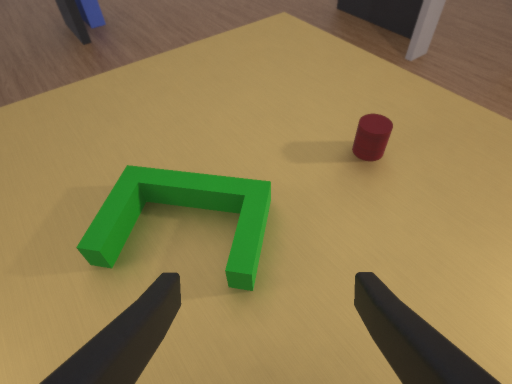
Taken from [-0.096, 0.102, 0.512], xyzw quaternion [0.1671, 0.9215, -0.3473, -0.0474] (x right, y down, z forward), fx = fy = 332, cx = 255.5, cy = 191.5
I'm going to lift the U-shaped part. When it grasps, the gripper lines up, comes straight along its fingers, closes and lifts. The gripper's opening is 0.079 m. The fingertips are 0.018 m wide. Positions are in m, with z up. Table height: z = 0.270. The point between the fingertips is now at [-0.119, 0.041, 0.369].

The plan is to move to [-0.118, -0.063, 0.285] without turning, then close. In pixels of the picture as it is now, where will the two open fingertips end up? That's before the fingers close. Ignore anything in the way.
[174, 223] and [267, 223]

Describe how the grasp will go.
It's held firmly, and lifts cleanly.

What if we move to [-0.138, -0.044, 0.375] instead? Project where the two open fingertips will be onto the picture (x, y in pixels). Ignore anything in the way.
[182, 153] and [311, 151]

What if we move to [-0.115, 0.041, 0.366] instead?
[173, 296] and [345, 296]

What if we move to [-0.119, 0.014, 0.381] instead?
[164, 229] and [328, 228]

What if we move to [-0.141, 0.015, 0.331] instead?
[220, 266] and [351, 266]
